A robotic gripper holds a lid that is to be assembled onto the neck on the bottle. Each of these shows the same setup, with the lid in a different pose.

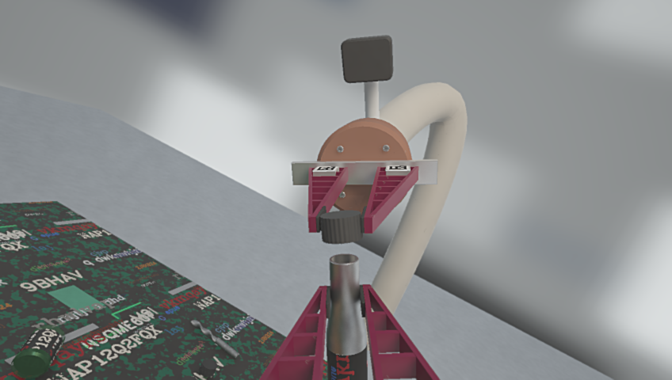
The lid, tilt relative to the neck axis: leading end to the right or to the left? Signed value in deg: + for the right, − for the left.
3

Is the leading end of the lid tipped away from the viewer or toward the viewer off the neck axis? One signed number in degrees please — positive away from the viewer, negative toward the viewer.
-4

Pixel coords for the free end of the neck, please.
(343, 258)

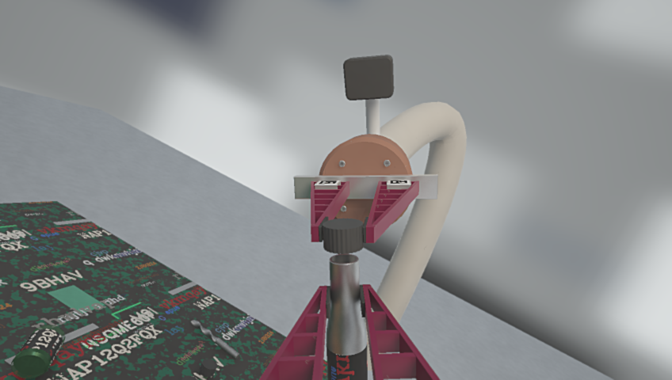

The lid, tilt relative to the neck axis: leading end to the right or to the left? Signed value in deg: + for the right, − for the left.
0

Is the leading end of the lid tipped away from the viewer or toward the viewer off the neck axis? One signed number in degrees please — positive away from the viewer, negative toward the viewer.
0

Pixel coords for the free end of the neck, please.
(343, 258)

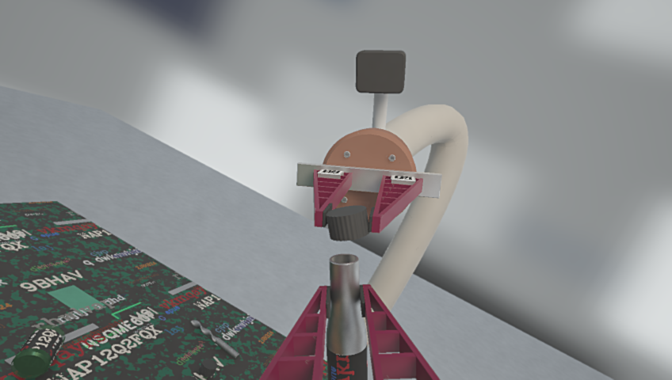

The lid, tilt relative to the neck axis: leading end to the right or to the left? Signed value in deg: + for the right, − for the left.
8

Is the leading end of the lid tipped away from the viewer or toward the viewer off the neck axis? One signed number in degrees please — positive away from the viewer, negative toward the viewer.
-1

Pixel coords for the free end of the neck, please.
(343, 258)

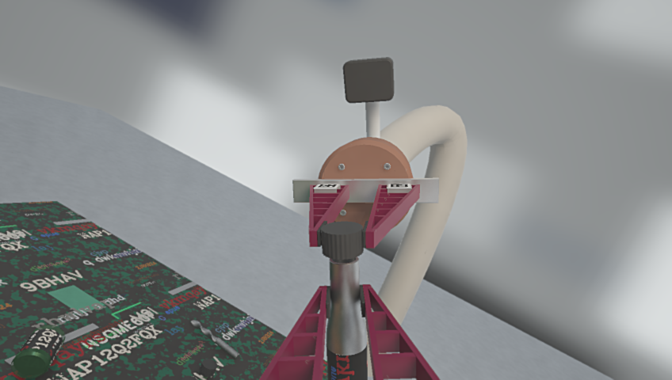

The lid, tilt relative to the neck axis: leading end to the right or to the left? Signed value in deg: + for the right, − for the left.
0

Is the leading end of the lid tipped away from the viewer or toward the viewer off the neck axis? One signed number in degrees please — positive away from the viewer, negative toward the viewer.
2

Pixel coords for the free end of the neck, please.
(343, 258)

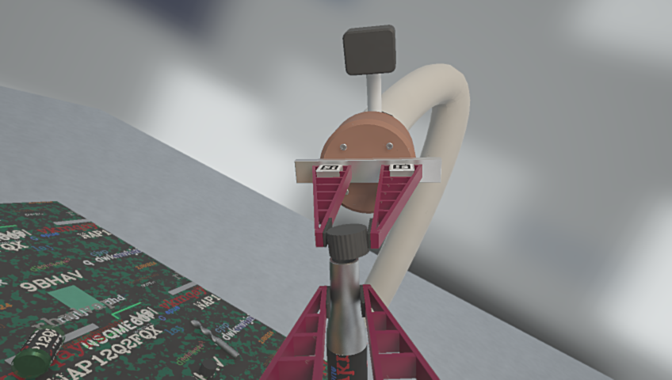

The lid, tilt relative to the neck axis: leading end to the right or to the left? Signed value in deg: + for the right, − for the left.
5

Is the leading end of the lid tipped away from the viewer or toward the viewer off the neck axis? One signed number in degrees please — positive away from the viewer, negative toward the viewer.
-1

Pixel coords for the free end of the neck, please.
(343, 258)

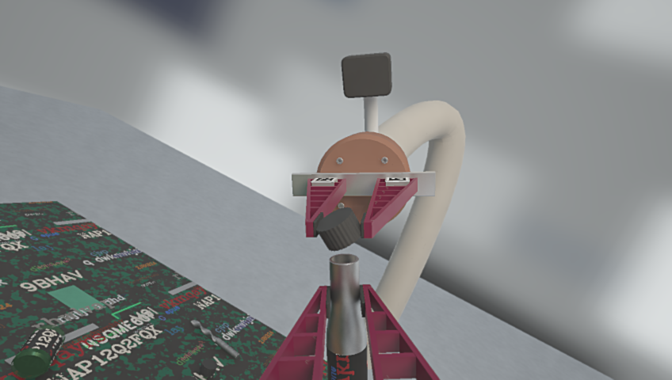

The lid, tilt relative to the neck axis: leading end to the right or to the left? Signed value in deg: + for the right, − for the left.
26

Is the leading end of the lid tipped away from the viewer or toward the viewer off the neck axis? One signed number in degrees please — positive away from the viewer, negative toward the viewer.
9

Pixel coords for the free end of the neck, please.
(343, 258)

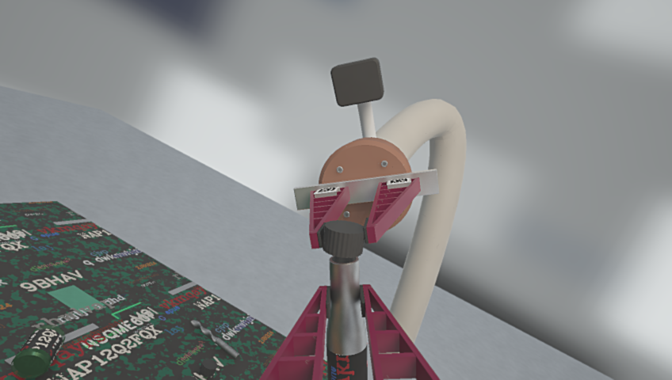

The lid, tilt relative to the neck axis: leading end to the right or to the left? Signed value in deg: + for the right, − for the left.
-8

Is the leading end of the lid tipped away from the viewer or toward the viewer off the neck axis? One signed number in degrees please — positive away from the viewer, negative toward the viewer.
2

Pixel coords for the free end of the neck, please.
(343, 258)

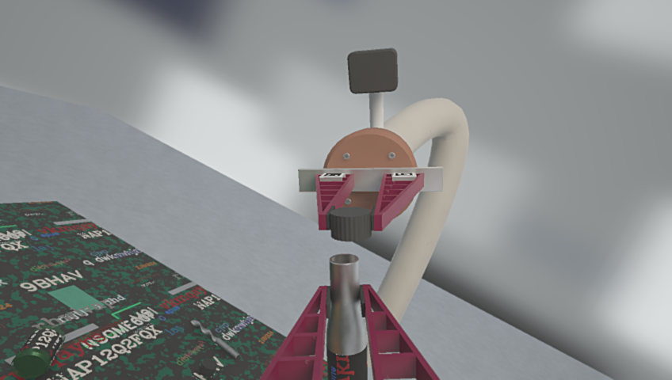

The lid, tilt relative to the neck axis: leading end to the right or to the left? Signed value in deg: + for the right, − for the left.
0

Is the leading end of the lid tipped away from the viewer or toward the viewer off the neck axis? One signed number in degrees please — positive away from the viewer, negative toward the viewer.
0

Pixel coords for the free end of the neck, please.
(343, 258)
